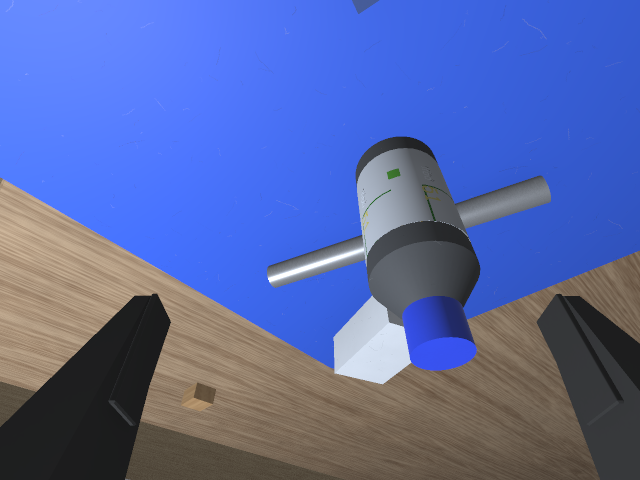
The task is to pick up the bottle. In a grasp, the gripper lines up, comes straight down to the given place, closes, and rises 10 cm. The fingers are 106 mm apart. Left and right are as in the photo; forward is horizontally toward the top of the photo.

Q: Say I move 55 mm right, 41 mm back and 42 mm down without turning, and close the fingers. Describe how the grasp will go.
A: It slips out as the fingers close.

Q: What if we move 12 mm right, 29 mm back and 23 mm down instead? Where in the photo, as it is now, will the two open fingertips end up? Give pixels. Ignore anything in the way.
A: [237, 303] and [519, 303]

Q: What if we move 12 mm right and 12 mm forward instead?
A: [196, 280] and [608, 280]

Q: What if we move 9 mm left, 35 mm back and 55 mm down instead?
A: [203, 254] and [438, 254]

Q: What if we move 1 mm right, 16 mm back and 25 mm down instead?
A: [201, 276] and [498, 276]
